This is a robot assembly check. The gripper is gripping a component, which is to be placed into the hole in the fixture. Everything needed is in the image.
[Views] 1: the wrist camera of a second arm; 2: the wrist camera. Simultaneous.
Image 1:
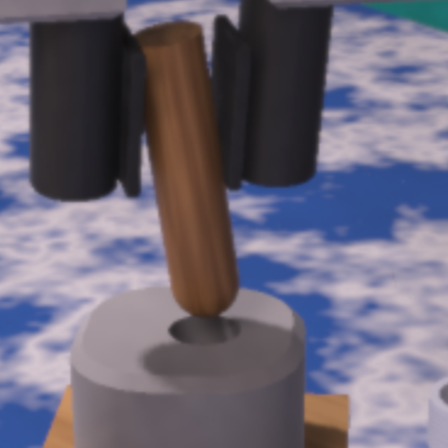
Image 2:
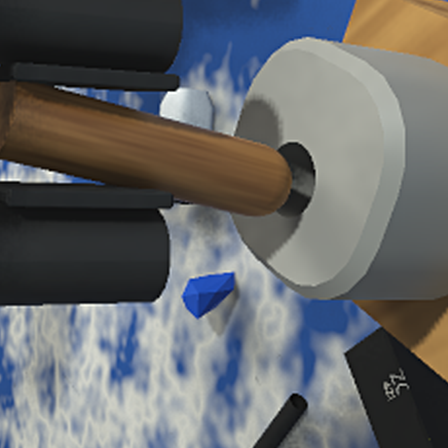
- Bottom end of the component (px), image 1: (209, 313)
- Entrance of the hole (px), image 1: (204, 329)
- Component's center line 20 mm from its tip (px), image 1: (182, 138)
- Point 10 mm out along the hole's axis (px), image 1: (203, 241)
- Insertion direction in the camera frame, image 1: [0.06, 0.89, 0.46]
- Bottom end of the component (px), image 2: (283, 187)
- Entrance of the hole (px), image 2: (290, 179)
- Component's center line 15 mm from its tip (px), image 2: (156, 155)
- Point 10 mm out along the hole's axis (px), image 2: (209, 173)
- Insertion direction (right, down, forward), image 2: [0.86, 0.09, 0.50]
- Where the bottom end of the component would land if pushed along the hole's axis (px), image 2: (294, 188)
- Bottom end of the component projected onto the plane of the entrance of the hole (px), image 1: (210, 325)
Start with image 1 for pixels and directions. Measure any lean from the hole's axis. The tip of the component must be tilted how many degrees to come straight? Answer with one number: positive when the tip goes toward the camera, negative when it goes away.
+3.8°
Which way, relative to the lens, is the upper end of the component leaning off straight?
Toward the lens
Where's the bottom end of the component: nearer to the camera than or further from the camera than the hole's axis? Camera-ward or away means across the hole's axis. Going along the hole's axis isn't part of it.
Further
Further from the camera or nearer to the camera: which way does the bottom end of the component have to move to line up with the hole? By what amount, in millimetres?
Nearer, 0.9 mm
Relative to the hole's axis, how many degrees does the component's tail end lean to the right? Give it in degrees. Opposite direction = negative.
-7.5
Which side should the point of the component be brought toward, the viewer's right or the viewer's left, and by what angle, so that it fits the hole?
The viewer's left, 7.5°
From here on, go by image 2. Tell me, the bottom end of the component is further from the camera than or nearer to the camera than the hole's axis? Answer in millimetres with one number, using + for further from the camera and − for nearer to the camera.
-0.7
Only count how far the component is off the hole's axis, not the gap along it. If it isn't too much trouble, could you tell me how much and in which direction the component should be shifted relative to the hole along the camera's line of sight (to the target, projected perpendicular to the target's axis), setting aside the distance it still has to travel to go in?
0.7 mm away from the camera
